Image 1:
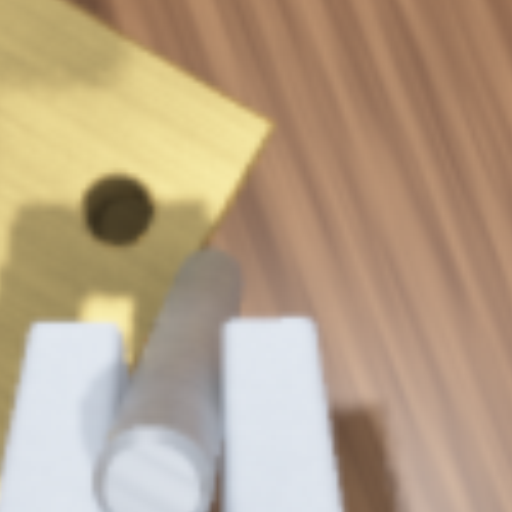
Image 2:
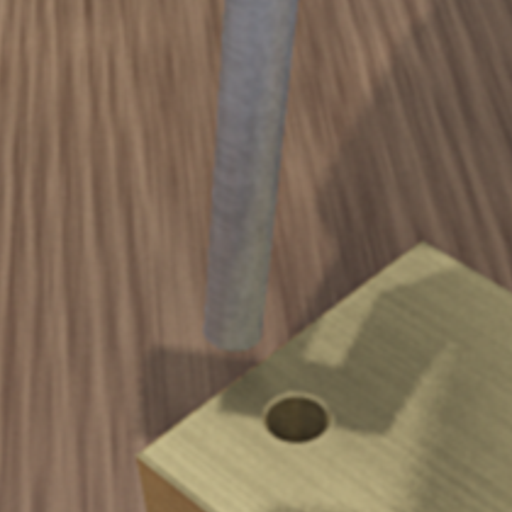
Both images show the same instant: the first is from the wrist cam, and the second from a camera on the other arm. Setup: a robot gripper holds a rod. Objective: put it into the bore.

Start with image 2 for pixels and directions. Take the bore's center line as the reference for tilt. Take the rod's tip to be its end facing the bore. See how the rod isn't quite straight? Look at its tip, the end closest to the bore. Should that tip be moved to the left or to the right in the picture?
Right
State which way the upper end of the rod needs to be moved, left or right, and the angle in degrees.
Left, 7 degrees
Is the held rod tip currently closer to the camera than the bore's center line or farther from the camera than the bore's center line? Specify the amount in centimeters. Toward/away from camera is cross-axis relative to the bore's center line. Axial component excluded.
1.02 cm farther
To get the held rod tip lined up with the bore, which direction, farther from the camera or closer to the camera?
closer
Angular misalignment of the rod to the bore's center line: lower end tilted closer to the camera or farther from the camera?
closer
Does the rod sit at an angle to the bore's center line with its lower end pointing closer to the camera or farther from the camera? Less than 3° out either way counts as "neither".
closer
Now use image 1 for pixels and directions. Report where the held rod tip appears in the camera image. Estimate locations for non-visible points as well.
[210, 280]
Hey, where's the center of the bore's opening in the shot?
[118, 210]
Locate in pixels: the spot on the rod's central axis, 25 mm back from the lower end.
[197, 328]
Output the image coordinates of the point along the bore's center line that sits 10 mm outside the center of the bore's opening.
[113, 203]
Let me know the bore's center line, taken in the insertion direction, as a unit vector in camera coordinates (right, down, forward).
[-0.09, 0.21, 0.97]
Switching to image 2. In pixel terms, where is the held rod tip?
[232, 338]
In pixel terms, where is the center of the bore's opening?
[296, 417]
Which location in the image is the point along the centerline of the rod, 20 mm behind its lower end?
[244, 190]
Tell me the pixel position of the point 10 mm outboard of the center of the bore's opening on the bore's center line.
[296, 359]
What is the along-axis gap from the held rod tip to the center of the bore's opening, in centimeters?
0.37
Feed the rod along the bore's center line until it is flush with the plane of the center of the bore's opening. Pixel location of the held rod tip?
[233, 359]
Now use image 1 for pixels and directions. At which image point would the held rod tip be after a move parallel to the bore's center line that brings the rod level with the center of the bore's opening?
[210, 281]
